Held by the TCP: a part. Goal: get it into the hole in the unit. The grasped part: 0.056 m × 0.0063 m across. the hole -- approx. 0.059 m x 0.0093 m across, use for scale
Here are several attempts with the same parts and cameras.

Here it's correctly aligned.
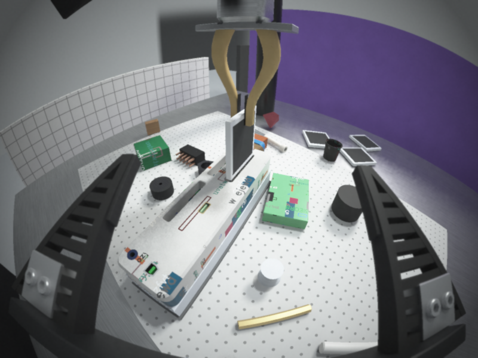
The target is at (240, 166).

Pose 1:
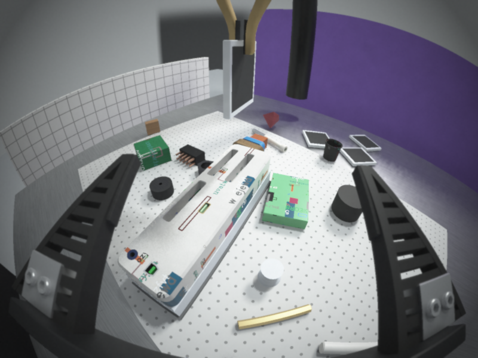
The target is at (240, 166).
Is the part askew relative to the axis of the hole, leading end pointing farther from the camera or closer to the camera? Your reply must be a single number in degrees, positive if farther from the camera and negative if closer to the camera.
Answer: 0
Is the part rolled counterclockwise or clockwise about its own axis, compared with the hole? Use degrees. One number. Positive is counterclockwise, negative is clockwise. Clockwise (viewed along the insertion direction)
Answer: +3
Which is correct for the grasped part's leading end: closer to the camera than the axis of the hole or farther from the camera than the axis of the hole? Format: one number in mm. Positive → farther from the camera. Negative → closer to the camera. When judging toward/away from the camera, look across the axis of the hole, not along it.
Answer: -4.7
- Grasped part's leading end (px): (239, 109)
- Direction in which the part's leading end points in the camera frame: [-0.02, 0.77, 0.64]

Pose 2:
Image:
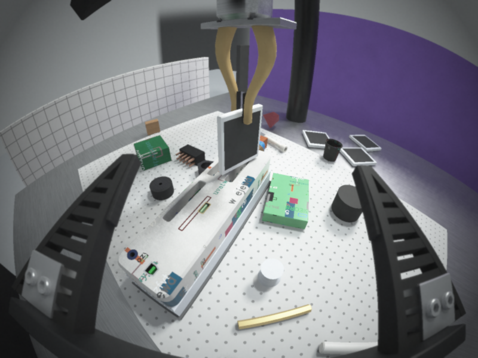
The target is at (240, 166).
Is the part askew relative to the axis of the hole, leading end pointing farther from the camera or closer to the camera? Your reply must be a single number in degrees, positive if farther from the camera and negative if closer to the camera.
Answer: 0
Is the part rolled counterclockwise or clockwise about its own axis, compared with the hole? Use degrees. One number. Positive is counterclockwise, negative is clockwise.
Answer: -19
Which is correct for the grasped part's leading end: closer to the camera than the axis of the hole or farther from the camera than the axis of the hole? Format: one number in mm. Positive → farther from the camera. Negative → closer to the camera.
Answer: +0.1
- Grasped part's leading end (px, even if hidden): (239, 164)
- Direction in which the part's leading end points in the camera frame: [-0.03, 0.77, 0.64]

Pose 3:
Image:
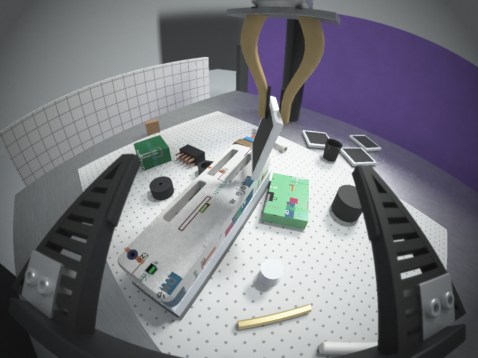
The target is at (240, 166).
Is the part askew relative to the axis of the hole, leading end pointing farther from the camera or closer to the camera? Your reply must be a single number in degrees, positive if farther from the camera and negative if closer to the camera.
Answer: +6
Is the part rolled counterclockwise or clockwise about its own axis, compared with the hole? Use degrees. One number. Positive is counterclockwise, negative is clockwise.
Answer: +25
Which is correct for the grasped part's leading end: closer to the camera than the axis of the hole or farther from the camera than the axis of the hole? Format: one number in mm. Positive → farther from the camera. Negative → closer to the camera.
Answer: -9.9
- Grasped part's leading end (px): (253, 161)
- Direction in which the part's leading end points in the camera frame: [-0.26, 0.67, 0.70]

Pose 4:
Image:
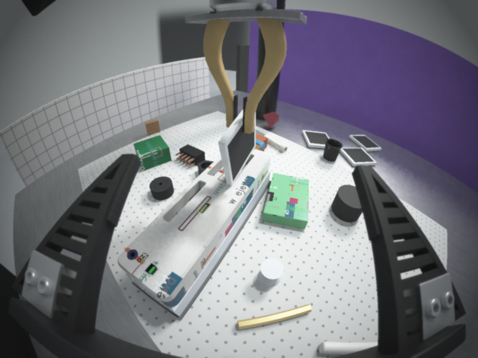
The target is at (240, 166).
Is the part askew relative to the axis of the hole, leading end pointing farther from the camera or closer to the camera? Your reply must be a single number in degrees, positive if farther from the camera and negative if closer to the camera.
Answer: +20
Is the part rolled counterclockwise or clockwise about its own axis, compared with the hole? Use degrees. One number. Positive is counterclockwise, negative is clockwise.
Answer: -1
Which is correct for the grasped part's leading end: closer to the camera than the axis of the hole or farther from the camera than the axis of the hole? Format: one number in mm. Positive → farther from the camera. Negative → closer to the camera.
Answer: -9.6
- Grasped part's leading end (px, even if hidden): (241, 164)
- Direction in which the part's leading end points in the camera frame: [0.05, 0.50, 0.86]

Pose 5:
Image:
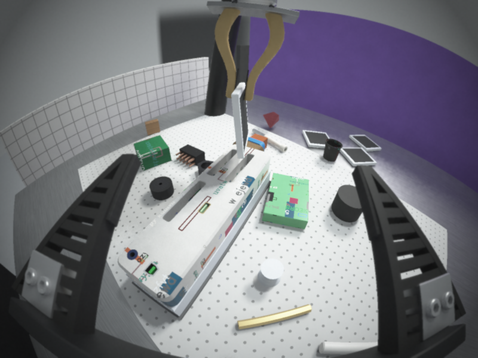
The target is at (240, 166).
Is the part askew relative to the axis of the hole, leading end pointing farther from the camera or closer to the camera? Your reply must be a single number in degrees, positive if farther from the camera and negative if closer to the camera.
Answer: -2
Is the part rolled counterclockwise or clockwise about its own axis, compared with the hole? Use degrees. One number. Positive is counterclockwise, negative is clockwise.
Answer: +20
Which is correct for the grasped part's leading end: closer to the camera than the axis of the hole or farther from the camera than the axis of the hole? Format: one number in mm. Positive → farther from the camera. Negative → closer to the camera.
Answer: +6.2
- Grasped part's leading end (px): (243, 145)
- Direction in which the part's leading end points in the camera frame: [0.08, 0.79, 0.60]

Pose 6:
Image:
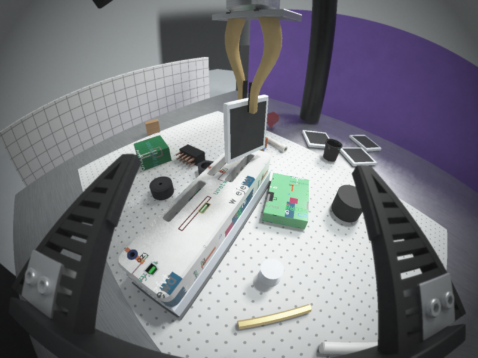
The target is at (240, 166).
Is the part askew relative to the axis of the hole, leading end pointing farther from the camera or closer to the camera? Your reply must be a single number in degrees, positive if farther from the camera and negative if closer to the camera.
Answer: -2
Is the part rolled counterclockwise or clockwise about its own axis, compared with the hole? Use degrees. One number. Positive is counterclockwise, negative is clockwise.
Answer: -22
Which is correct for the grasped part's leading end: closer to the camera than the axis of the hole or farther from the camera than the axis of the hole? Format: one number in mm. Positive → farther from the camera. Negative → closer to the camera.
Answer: +6.9
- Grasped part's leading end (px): (245, 154)
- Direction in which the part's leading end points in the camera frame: [-0.01, 0.79, 0.61]
